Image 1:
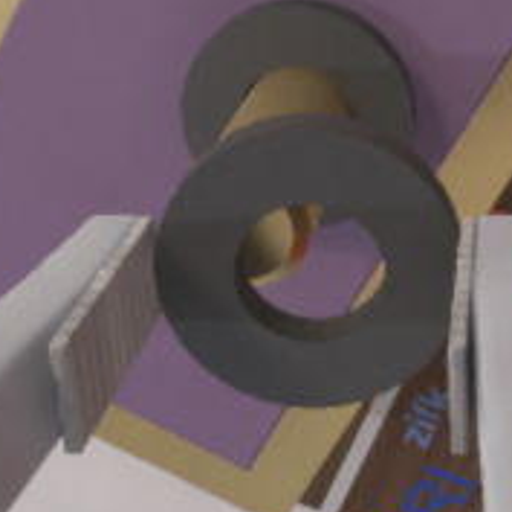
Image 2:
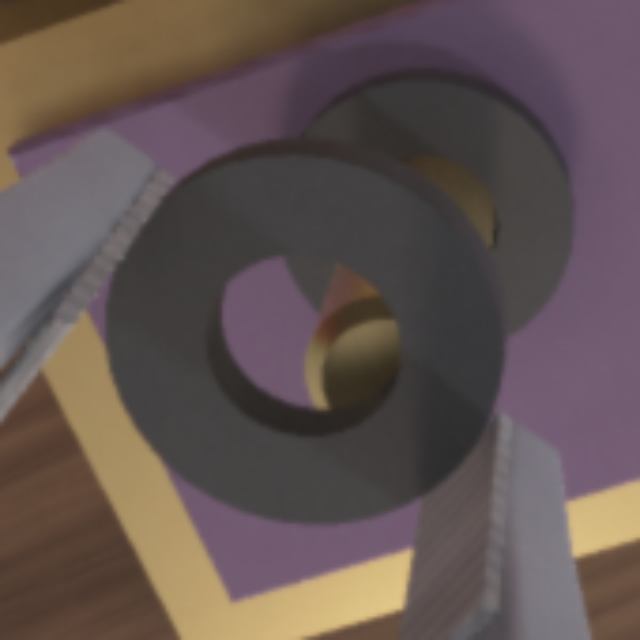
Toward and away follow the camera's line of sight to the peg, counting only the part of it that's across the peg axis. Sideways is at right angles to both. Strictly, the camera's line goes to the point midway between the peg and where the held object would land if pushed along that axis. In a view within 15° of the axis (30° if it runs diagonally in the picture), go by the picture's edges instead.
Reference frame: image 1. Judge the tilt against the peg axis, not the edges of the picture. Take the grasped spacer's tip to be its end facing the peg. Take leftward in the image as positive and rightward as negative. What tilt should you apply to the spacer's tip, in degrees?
-3°
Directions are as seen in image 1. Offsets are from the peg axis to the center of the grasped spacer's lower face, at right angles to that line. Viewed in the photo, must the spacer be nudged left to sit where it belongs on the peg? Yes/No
Yes
